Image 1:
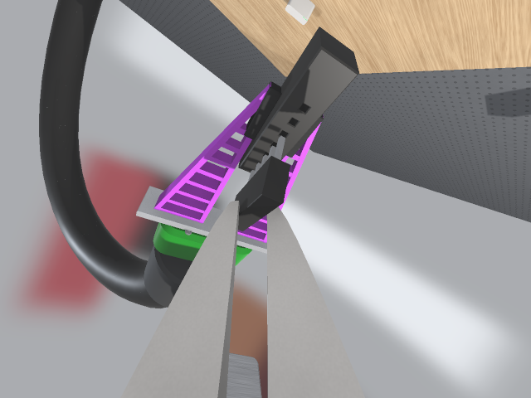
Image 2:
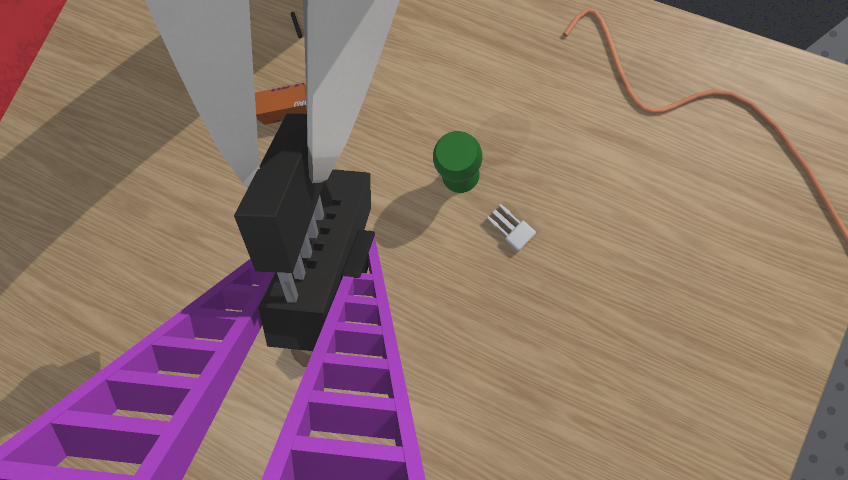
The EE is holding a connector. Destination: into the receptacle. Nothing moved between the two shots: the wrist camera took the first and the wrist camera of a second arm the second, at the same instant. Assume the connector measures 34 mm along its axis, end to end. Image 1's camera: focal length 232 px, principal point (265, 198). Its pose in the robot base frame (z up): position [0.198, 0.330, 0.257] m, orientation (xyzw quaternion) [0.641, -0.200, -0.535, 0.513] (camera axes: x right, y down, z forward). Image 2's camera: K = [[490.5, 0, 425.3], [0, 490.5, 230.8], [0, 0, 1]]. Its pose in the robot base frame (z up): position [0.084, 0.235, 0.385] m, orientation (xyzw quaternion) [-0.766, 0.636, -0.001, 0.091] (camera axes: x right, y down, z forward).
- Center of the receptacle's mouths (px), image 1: (283, 134)
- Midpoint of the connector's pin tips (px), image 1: (266, 156)
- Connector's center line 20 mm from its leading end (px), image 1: (257, 189)
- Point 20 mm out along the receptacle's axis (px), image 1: (281, 166)
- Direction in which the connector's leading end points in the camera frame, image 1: [0.20, -0.85, 0.49]
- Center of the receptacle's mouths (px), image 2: (323, 230)
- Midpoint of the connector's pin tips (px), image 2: (307, 254)
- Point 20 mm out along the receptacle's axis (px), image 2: (318, 175)
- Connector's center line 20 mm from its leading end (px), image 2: (293, 202)
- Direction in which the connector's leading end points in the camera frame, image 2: [0.01, 0.72, 0.70]
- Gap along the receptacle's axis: 2.2 mm
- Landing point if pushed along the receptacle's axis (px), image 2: (307, 260)
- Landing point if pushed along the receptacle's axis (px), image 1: (266, 153)
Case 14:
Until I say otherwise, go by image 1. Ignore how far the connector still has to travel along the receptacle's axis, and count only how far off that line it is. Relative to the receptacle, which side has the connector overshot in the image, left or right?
Left
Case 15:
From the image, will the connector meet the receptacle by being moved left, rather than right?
No
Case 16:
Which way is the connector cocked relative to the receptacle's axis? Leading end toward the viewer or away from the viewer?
Toward
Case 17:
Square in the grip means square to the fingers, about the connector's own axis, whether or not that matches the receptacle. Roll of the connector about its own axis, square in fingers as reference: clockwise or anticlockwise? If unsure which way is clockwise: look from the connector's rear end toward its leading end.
Clockwise
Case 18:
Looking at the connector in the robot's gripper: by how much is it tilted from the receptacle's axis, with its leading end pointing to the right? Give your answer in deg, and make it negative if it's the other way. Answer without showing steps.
6
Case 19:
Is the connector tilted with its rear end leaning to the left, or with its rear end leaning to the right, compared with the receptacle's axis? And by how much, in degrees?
6 degrees left
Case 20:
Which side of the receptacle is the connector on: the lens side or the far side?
the far side
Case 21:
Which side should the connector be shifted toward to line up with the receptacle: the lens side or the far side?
the lens side
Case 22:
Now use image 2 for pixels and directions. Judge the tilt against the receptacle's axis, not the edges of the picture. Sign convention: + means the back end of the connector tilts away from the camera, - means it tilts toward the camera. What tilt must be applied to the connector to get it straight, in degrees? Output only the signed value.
+5
